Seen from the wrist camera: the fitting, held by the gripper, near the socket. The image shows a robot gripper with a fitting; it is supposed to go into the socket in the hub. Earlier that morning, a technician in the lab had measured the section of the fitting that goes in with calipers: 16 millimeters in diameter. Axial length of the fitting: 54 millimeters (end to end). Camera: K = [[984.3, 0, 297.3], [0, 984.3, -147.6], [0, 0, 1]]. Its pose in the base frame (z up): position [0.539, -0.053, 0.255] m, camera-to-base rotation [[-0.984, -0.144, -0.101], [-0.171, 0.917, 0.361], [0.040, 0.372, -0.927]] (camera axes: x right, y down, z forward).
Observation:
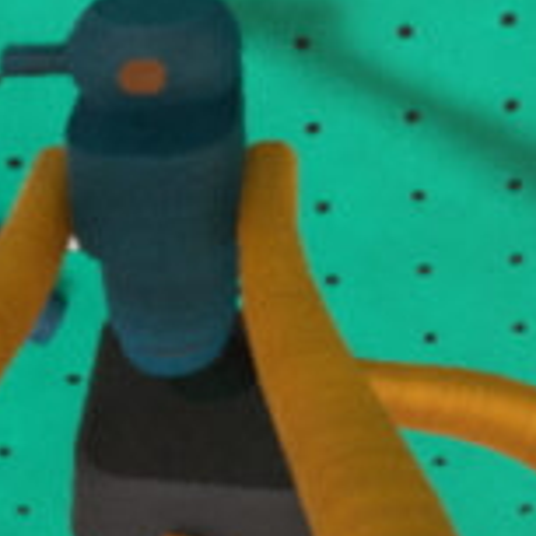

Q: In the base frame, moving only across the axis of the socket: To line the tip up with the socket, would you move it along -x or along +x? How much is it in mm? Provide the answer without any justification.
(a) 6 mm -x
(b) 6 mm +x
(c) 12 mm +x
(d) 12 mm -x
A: a

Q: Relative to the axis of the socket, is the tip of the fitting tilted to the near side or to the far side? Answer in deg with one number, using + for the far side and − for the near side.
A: -6

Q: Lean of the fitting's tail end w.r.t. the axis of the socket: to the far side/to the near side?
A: Far side

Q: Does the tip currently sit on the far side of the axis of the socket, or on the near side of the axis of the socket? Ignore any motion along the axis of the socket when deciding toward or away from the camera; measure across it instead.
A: Near side

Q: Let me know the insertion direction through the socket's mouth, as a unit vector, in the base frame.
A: [-0.05, 1.00, 0.02]

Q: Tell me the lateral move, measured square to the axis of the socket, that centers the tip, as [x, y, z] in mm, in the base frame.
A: [-5.7, -0.1, -6.7]

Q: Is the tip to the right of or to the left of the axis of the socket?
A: Left

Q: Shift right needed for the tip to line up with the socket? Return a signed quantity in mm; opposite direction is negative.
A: 6

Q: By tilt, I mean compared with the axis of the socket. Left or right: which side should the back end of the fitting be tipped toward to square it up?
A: Right

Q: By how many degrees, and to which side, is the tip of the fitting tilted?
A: 8° to the right

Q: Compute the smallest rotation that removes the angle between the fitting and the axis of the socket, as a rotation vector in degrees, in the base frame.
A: [-6, 0, -8]
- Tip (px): (176, 336)
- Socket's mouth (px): (209, 359)
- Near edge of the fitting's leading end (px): (170, 375)
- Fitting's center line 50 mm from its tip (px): (154, 30)
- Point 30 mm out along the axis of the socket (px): (226, 209)
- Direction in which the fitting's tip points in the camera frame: [0.03, 0.97, 0.26]
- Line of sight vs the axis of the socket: 42°
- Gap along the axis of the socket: 12 mm
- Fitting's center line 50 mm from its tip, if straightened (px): (204, 49)
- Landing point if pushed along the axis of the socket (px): (170, 394)
